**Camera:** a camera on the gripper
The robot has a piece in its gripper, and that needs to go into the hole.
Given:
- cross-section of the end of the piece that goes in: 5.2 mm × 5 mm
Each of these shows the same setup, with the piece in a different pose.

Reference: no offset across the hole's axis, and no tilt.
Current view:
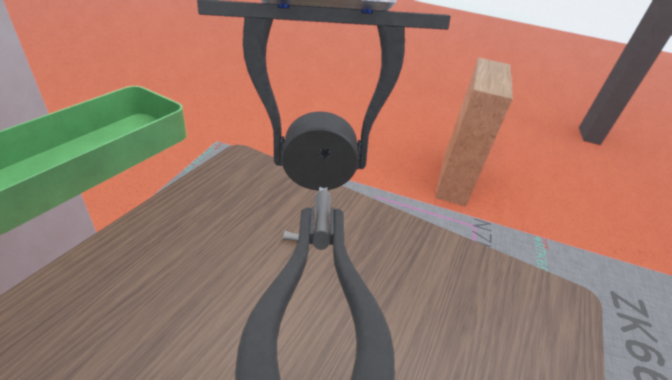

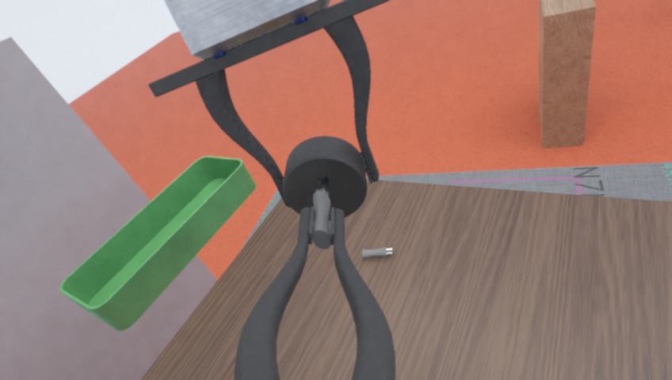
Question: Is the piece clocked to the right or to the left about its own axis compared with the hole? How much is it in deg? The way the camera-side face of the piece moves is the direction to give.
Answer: right, 3°
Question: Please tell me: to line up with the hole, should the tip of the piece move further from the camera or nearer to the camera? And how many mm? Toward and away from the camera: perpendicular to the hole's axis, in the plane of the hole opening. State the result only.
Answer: nearer, 0.7 mm
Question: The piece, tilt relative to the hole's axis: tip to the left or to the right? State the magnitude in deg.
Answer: left, 2°
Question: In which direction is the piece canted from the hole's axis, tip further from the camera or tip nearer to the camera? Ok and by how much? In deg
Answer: further, 2°

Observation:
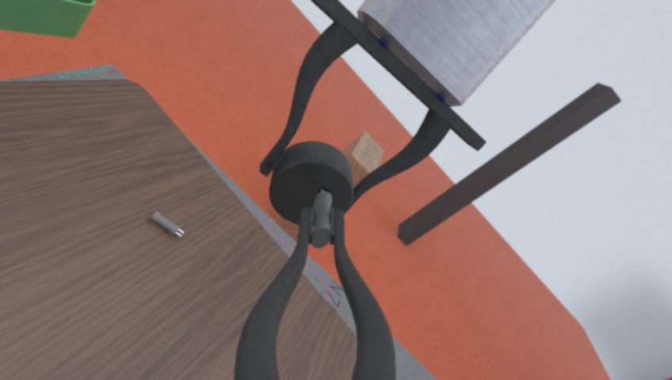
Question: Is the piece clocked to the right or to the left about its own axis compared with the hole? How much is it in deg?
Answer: left, 16°
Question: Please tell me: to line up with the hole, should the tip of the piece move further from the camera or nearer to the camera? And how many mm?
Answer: further, 2.9 mm
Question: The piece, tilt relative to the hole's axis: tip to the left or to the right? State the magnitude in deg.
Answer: right, 2°
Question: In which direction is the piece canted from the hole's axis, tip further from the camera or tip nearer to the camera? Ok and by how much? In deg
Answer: further, 3°

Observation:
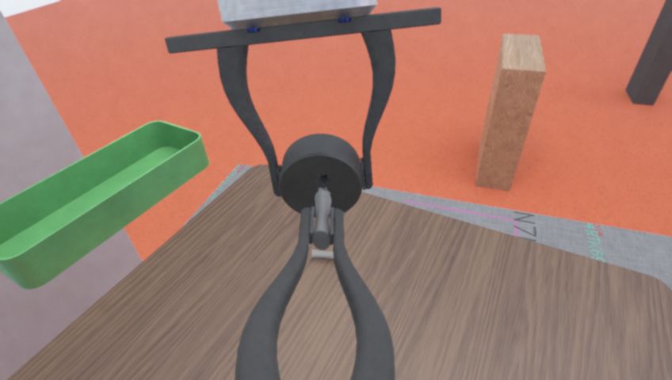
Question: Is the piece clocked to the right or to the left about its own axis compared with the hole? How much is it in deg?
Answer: 0°
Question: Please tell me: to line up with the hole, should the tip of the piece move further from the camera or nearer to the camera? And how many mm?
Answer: further, 0.2 mm
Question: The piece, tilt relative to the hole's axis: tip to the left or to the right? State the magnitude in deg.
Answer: 0°
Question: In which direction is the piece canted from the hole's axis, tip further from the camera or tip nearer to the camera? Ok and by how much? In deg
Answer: 0°
